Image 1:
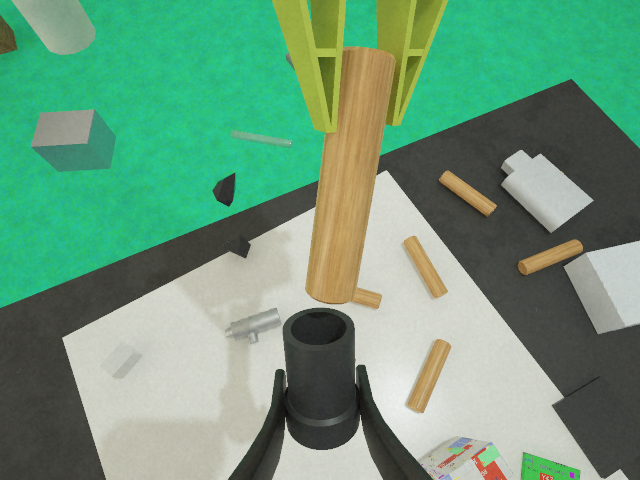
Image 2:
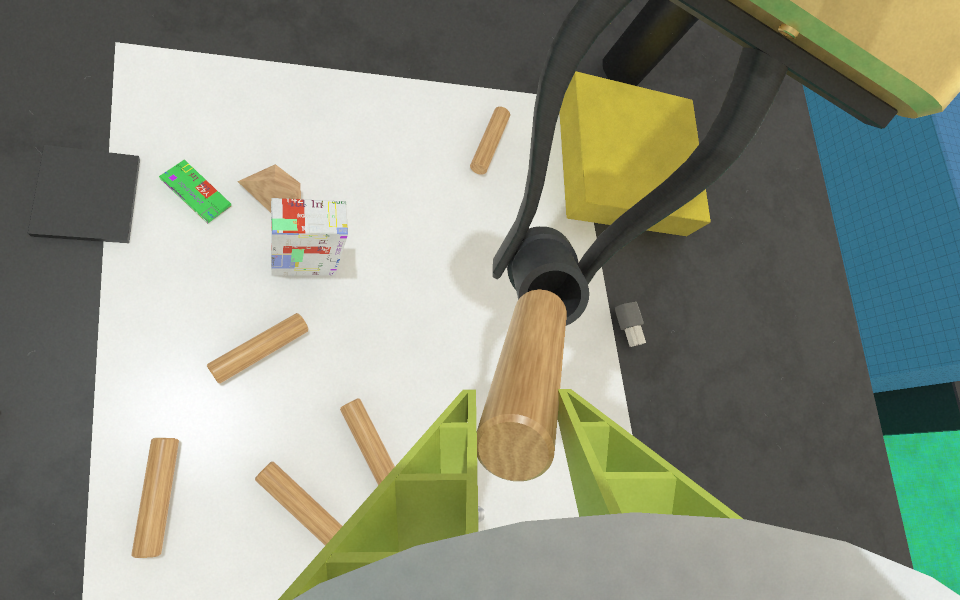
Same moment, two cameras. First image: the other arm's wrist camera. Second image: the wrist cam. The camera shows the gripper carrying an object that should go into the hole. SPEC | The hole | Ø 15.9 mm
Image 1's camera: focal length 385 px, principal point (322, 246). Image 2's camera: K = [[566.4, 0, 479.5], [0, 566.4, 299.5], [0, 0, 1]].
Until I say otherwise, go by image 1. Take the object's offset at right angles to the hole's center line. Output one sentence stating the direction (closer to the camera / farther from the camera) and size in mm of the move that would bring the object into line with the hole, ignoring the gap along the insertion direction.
Move it 3.6 mm closer to the camera.
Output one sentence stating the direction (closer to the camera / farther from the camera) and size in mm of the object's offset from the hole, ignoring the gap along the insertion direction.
The object is 3.6 mm farther from the camera.
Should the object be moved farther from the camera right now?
No
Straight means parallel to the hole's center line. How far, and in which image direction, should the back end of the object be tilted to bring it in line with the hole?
10° to the left
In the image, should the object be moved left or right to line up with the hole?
Left
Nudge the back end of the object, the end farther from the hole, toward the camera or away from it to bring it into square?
Toward the camera
